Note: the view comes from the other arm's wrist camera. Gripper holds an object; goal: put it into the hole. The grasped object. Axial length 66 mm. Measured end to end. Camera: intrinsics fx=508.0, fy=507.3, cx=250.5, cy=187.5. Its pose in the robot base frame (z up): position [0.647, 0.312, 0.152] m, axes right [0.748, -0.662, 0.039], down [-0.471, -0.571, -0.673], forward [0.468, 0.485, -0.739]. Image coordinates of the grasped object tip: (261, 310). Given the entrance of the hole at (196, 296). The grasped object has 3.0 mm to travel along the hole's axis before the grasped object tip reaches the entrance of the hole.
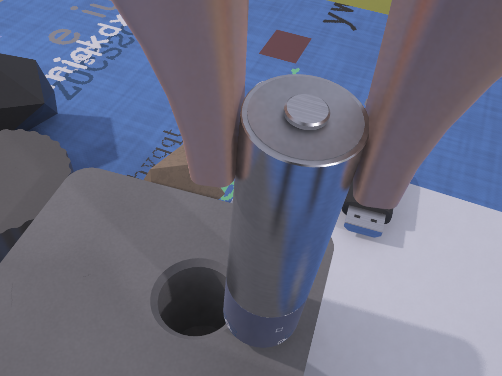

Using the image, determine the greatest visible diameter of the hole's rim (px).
79 px

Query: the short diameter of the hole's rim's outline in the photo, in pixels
69 px

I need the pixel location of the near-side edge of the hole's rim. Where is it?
(194, 333)

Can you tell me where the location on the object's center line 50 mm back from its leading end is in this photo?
(290, 181)

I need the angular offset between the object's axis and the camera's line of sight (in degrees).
24.8°

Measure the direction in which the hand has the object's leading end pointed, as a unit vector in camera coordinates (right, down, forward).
[-0.08, 0.61, 0.79]

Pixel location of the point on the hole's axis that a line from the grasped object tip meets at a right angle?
(196, 290)

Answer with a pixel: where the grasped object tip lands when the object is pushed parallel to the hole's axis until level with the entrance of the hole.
(260, 316)

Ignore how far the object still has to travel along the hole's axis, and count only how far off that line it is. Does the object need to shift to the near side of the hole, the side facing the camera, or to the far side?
far

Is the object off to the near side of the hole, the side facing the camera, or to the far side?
near

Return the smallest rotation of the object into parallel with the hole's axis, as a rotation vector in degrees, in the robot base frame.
[-5, 1, 0]

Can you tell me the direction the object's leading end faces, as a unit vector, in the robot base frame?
[0.02, 0.09, -1.00]

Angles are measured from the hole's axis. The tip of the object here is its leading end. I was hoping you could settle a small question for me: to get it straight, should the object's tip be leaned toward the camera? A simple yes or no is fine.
Yes

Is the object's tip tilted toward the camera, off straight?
No.

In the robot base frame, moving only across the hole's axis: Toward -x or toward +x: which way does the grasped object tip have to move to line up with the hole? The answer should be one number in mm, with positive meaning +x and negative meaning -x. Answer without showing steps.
-8

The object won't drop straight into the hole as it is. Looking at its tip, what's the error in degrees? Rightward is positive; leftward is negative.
-2.3°

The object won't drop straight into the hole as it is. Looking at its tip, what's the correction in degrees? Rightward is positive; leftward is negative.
+2.3°
